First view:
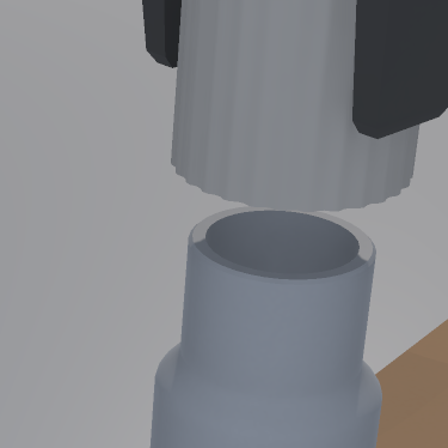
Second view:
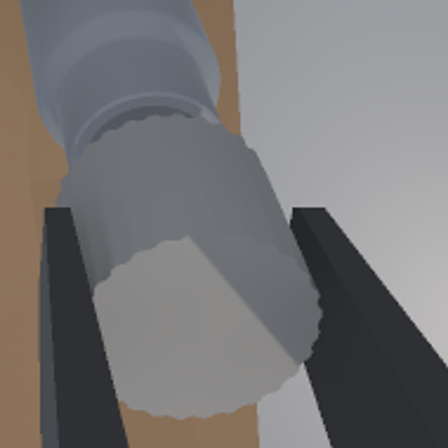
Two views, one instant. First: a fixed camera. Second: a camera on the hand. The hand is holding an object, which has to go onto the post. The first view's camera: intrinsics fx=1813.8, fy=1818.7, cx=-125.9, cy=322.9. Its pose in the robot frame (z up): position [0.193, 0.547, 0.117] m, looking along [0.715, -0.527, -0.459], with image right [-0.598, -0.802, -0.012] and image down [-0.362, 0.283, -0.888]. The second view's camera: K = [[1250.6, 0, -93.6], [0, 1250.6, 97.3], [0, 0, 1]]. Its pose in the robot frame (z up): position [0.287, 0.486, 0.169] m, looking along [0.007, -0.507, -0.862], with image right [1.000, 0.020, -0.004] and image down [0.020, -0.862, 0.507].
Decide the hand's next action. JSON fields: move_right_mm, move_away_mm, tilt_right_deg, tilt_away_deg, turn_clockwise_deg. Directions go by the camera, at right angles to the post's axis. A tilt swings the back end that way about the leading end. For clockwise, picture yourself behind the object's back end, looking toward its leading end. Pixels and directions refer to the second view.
{"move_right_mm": 0.0, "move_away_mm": -0.2, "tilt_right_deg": 0, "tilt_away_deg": 0, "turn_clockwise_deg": 0}
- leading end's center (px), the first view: (290, 164)
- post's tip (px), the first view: (281, 240)
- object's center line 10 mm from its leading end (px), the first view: (298, 82)
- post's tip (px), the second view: (149, 161)
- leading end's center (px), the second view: (161, 203)
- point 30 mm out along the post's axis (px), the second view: (191, 304)
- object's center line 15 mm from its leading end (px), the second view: (183, 277)
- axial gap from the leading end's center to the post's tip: 9.6 mm
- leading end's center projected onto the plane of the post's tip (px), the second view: (149, 163)
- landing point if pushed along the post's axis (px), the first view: (282, 240)
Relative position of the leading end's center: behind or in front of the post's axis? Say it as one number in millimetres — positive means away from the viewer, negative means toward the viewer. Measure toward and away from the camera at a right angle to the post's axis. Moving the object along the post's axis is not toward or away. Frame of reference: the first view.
+0.1
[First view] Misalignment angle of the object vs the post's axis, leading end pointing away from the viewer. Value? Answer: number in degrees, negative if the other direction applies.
-0.4
